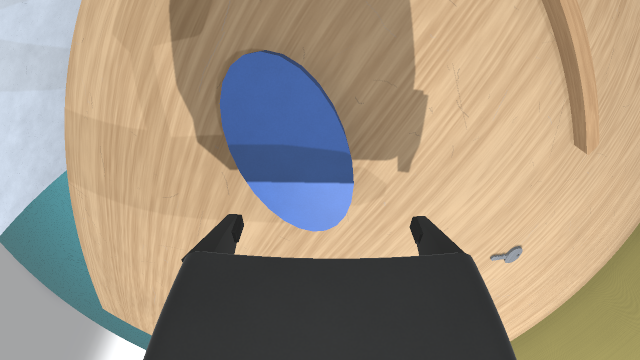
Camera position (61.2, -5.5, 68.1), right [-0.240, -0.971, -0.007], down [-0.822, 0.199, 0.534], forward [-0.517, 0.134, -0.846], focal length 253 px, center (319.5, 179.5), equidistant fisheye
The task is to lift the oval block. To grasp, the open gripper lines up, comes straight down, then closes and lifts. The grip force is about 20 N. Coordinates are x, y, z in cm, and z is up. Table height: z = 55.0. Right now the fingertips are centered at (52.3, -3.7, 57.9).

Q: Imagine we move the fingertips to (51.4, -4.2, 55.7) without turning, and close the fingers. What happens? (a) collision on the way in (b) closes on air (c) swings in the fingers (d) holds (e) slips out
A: e

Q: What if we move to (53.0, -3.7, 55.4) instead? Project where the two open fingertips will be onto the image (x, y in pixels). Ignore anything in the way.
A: (248, 184) and (399, 186)

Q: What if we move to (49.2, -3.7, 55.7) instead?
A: (269, 231) and (402, 231)
